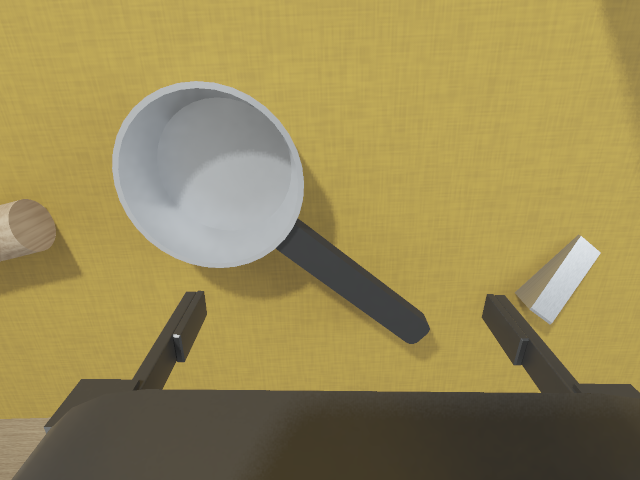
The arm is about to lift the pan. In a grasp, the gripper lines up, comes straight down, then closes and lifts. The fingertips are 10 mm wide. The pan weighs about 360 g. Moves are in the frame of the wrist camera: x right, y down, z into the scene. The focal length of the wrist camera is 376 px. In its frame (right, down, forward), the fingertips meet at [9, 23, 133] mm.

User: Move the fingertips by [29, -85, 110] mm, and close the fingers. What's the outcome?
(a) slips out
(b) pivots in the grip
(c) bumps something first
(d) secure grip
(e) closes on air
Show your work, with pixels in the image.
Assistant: Open fingertips: [302, 141] and [453, 143]
Their height above the table: 20 mm
Way in: a finger hits the pan at [296, 149].
Answer: c
